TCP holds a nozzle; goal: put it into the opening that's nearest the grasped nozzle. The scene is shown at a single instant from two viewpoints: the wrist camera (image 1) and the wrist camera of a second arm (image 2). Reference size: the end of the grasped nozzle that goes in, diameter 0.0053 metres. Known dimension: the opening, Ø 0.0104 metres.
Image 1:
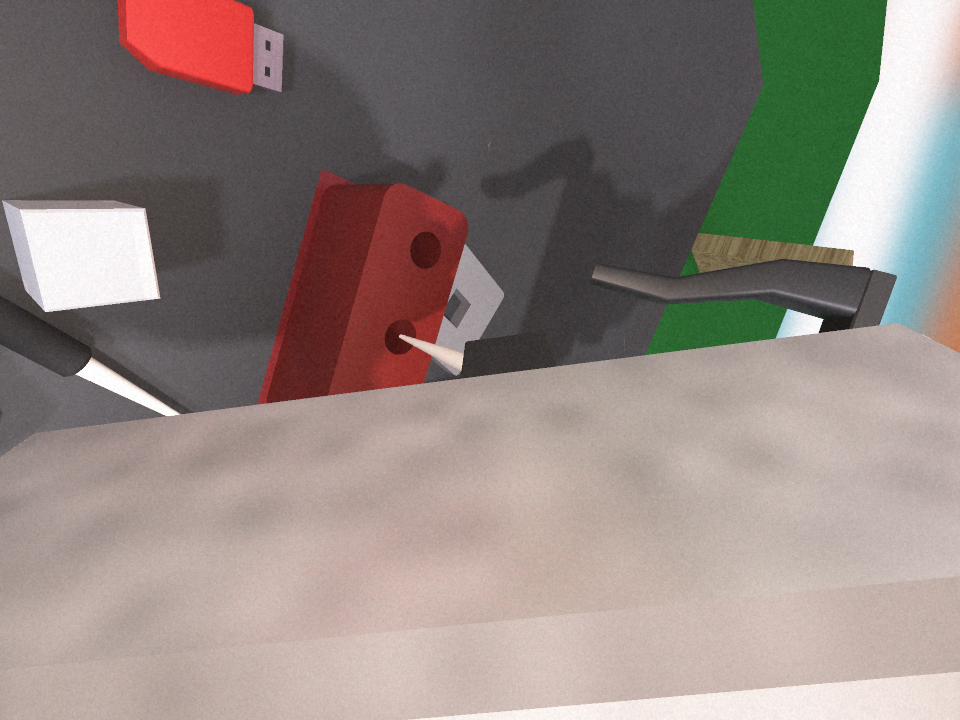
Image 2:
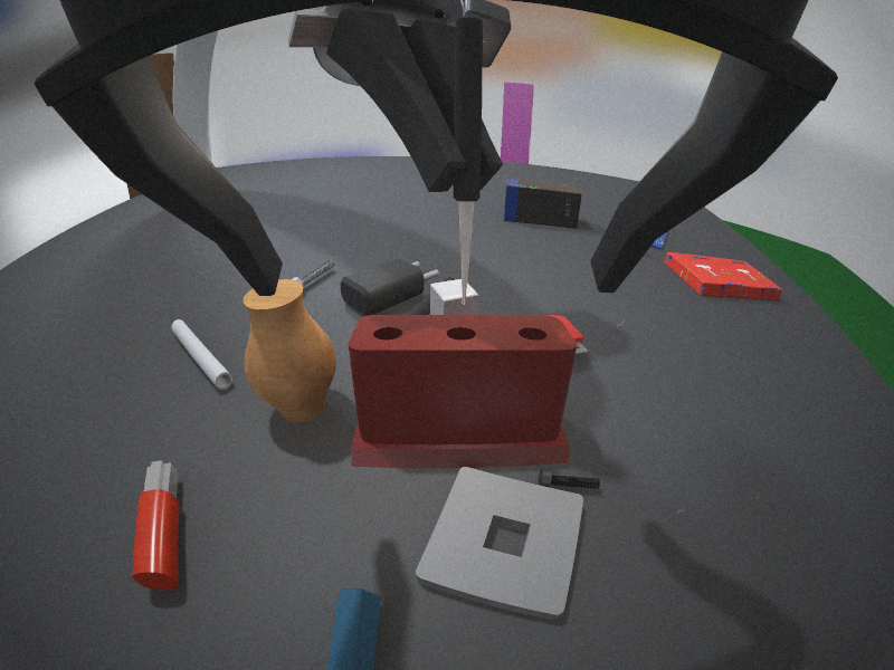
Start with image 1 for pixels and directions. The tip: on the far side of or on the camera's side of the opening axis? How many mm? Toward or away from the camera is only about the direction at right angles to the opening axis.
5.9 mm to the camera's side

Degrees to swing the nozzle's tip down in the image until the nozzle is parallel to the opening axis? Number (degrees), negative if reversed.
0

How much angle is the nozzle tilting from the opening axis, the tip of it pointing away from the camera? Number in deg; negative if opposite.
0
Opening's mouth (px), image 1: [400, 337]
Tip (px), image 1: [400, 336]
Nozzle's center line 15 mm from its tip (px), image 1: [432, 349]
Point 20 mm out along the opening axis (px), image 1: [440, 353]
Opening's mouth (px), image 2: [461, 333]
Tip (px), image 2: [463, 304]
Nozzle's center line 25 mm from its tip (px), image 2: [465, 234]
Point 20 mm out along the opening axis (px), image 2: [463, 278]
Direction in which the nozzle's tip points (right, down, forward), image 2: [-0.01, 0.90, 0.43]
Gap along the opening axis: 8.7 mm
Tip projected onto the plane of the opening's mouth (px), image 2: [463, 326]
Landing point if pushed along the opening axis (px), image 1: [384, 329]
